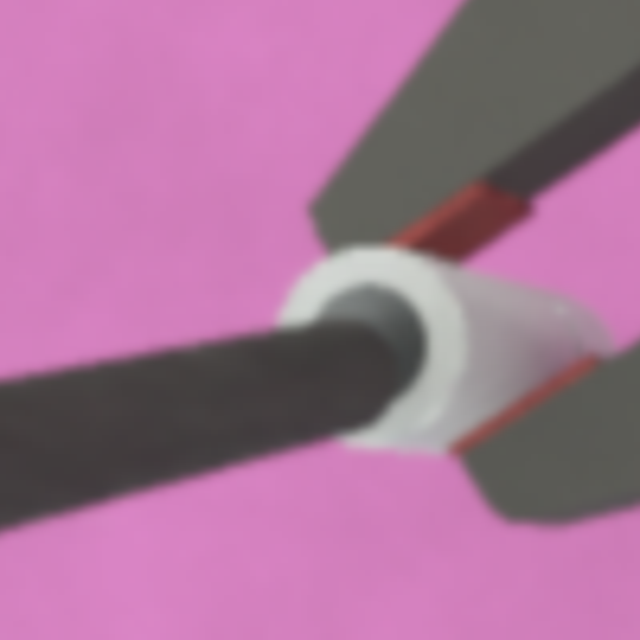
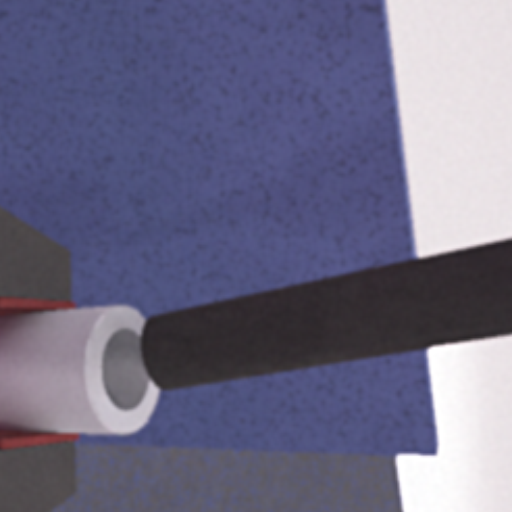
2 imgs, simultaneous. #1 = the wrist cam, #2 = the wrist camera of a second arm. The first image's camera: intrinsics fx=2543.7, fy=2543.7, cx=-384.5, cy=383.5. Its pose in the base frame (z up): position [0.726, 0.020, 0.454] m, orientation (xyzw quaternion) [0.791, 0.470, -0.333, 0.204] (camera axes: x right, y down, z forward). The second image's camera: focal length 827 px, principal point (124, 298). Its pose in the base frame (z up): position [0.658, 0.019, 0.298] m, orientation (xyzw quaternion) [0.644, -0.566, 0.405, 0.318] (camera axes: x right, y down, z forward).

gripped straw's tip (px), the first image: (340, 376)
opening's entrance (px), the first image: (366, 346)
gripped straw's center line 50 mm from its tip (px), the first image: (75, 437)
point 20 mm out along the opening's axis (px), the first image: (273, 330)
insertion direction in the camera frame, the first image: [0.63, 0.06, 0.78]
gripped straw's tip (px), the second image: (160, 352)
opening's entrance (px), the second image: (126, 369)
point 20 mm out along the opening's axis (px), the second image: (252, 366)
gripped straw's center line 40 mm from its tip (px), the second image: (455, 297)
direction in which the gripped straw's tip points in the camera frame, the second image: [-0.84, 0.20, 0.51]
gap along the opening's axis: 4.6 mm
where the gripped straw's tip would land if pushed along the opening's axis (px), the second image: (134, 353)
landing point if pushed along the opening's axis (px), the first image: (360, 379)
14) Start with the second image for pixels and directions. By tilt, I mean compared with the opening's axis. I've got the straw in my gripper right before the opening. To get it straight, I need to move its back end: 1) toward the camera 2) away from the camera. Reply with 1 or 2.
1
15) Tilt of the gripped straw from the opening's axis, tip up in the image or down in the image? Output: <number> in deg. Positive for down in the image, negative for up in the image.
7
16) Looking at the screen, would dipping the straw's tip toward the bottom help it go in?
No
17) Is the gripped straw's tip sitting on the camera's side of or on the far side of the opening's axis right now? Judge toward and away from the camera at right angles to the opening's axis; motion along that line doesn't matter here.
far side
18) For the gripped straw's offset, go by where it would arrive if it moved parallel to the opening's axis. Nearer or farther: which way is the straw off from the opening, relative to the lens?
Farther
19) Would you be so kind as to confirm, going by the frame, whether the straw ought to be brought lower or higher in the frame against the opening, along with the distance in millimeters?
Lower, 2.2 mm
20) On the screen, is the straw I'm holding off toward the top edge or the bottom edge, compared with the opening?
top
